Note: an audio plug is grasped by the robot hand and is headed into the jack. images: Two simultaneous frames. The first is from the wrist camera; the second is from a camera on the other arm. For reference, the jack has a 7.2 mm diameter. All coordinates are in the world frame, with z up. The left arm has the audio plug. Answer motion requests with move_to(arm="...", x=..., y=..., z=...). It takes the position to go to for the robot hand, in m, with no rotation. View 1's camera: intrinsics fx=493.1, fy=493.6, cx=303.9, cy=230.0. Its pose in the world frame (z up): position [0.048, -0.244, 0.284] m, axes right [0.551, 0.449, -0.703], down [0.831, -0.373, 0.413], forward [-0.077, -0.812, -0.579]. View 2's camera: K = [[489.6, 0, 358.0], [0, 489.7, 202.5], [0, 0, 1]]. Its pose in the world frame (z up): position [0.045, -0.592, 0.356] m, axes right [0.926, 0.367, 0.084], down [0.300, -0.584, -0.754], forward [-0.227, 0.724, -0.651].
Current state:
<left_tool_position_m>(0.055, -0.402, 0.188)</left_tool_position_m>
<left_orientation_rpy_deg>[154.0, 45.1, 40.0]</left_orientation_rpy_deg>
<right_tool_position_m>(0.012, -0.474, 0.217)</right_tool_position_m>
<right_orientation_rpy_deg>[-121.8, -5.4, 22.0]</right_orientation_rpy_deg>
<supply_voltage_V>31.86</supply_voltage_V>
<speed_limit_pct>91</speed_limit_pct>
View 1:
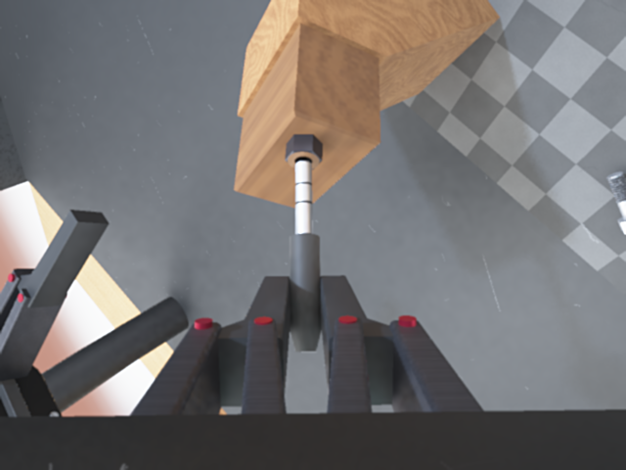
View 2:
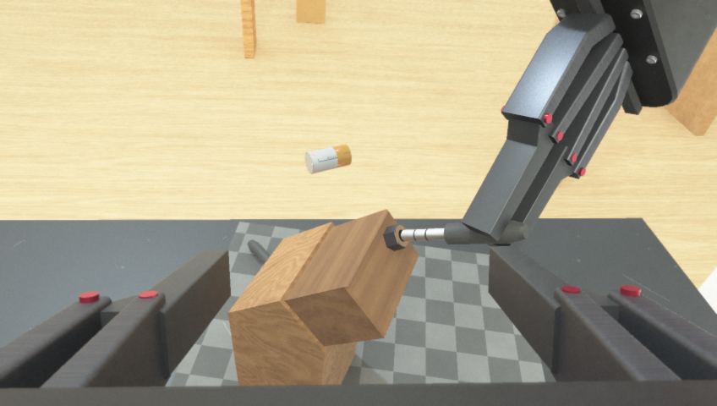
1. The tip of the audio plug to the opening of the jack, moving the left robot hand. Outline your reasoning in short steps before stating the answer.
Now at (0.055, -0.402, 0.188)
Move by (-0.001, 0.000, 0.000)
x: 0.055 - 0.001 = 0.054
y: -0.402 + 0.000 = -0.402
z: 0.188 + 0.000 = 0.188
=> move_to(arm="left", x=0.054, y=-0.402, z=0.188)

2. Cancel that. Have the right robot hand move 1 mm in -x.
move_to(arm="right", x=0.011, y=-0.474, z=0.217)

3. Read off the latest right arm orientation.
[-121.8, -5.4, 22.0]
